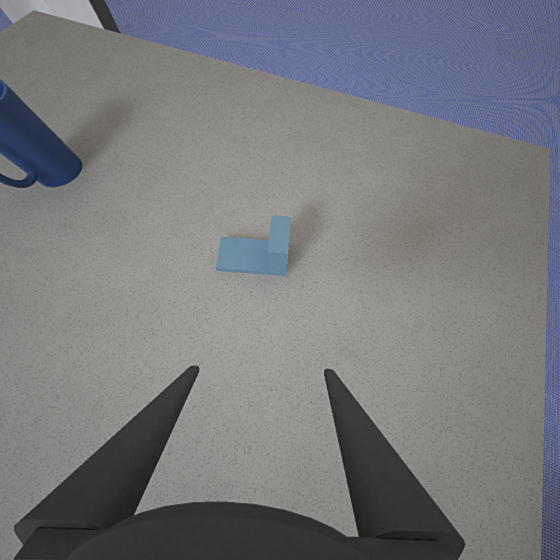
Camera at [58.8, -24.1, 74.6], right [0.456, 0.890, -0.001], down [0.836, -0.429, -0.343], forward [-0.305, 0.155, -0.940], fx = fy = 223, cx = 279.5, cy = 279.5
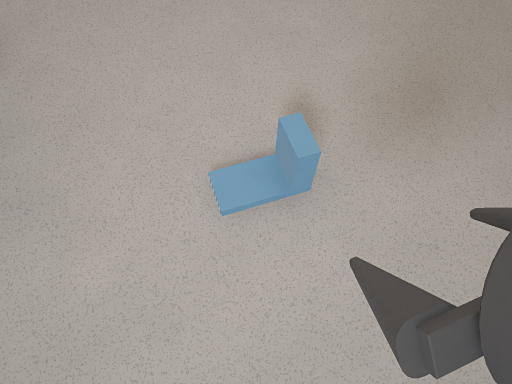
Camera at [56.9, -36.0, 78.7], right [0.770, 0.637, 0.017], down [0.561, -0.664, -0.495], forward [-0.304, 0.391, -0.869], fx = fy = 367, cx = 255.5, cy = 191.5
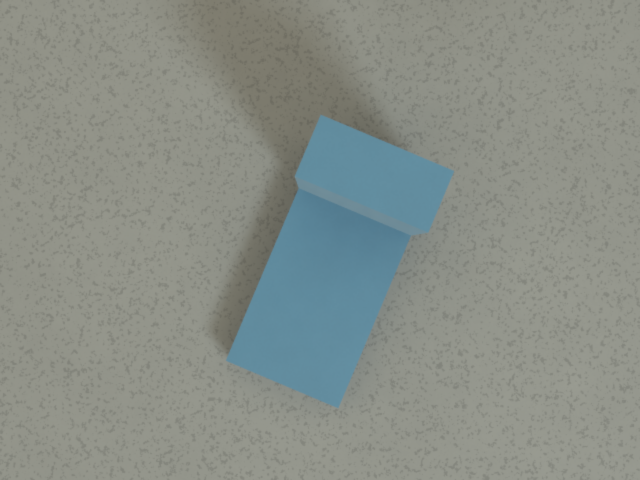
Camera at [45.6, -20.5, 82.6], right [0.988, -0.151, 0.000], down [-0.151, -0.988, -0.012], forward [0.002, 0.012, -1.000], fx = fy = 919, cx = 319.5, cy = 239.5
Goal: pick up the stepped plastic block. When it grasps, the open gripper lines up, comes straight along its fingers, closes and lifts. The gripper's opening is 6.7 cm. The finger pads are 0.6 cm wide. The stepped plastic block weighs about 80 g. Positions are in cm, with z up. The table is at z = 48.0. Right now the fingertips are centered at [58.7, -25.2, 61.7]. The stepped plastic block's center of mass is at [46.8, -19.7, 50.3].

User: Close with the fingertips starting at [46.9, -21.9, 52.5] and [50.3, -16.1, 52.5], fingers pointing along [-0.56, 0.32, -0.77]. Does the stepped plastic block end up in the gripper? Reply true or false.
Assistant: true
